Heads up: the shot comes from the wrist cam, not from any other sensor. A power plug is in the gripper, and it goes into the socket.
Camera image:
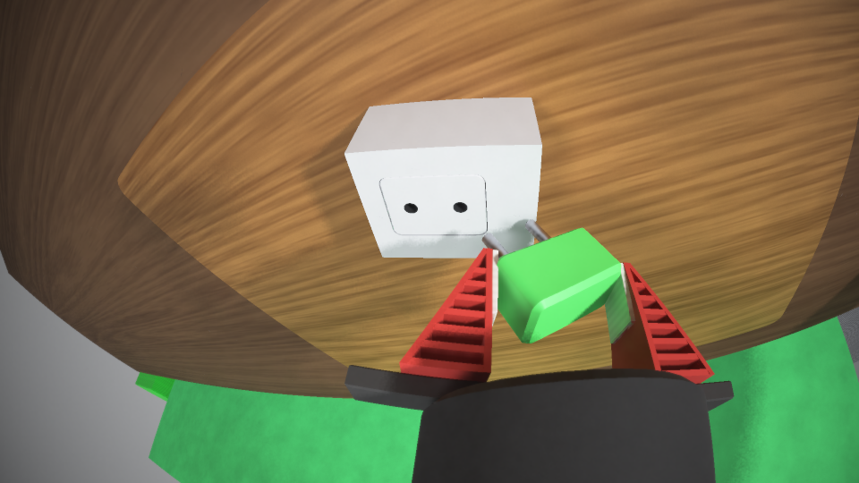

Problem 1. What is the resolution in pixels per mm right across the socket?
2.6

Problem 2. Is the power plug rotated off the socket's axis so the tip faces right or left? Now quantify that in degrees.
31.6° left

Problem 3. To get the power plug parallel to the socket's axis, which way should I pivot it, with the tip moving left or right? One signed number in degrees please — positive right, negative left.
31.6

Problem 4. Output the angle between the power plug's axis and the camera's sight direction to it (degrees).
53.8

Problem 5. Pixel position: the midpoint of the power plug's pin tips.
[508, 229]

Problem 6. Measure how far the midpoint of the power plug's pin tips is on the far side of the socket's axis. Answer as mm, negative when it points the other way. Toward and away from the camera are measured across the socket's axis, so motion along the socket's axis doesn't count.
2.0

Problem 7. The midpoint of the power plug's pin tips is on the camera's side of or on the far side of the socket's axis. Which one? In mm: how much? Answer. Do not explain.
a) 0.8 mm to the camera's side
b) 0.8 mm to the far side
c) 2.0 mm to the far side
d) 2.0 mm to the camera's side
c

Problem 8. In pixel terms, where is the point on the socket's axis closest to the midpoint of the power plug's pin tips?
[433, 220]

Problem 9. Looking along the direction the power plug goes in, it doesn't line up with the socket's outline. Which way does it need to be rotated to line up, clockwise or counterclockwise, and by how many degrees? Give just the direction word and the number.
counterclockwise 9.0

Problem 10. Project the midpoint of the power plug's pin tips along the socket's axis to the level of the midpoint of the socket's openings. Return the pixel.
[508, 216]

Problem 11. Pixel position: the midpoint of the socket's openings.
[435, 207]

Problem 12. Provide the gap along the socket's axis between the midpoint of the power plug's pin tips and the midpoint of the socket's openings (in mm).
6.9

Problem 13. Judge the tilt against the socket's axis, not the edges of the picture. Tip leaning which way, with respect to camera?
Away from the camera.

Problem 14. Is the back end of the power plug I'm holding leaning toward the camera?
Yes.

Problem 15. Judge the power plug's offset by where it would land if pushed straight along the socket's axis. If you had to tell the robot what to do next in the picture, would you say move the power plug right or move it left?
I'd say move it left.

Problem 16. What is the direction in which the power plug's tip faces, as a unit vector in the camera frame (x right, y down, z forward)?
[-0.41, -0.61, 0.68]

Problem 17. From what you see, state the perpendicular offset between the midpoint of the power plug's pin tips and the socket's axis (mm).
27.8

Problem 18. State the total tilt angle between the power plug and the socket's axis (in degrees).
32.1
